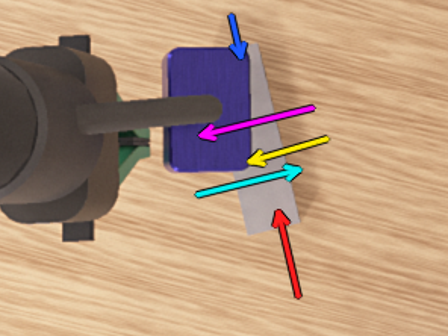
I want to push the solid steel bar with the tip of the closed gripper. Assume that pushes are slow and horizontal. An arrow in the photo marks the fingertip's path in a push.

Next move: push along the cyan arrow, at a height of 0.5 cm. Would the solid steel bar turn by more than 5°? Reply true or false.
true
